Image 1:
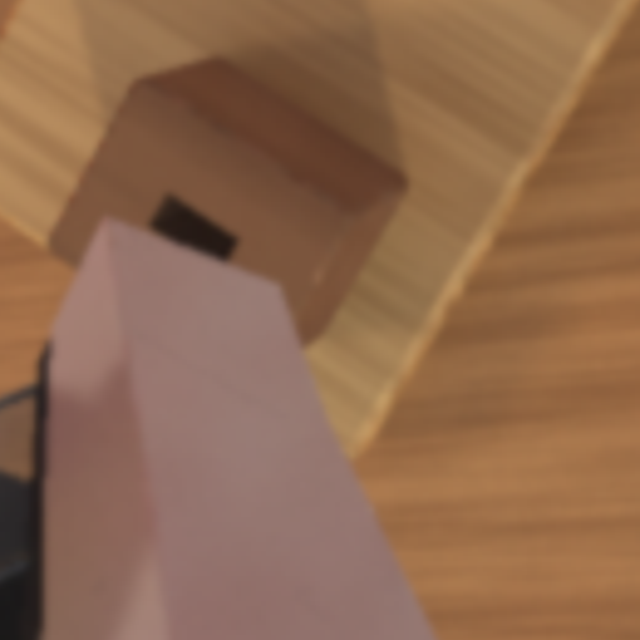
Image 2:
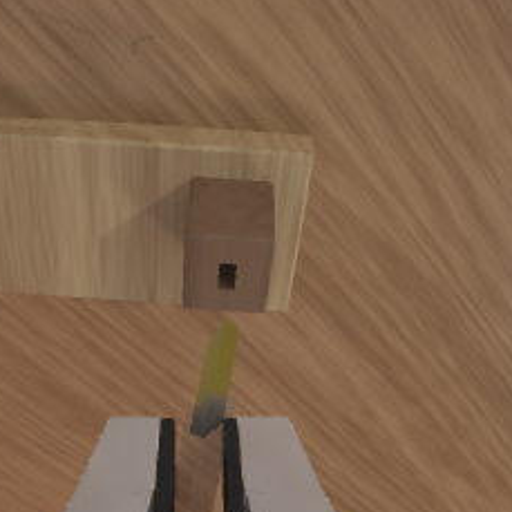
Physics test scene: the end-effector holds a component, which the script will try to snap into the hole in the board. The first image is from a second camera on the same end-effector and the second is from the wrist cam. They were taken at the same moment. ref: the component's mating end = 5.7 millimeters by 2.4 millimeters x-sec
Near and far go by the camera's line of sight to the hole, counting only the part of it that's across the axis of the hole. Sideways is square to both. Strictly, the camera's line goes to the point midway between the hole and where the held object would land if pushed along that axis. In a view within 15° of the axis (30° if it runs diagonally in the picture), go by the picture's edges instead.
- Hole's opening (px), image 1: (193, 233)
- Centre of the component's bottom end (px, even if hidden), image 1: (221, 392)
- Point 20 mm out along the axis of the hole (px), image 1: (85, 287)
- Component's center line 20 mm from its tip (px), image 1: (105, 442)
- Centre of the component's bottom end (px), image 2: (225, 327)
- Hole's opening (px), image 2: (226, 276)
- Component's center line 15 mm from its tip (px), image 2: (209, 408)
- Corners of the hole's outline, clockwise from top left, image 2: (219, 263), (236, 264), (234, 289), (217, 288)
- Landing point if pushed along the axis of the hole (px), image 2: (229, 230)
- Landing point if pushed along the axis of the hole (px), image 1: (326, 316)
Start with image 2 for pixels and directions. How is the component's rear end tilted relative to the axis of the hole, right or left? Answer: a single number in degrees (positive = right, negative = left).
-6
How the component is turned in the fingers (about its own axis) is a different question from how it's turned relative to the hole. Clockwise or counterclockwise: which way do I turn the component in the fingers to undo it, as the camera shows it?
counterclockwise
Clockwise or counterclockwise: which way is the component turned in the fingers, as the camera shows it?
clockwise
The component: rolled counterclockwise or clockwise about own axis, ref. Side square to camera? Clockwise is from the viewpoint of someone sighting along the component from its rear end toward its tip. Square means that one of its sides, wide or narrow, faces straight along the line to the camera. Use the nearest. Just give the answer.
Clockwise
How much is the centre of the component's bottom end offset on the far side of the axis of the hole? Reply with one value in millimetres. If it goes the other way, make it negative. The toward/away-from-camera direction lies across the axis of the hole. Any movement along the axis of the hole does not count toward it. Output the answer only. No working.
-11.4
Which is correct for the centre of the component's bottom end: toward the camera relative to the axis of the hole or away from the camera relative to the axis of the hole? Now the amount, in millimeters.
Toward, 11.4 mm
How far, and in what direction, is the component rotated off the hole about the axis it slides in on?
24 degrees clockwise
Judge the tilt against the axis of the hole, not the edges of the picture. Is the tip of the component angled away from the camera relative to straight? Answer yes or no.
no
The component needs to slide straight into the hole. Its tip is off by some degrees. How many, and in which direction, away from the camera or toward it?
2 degrees, toward the camera.
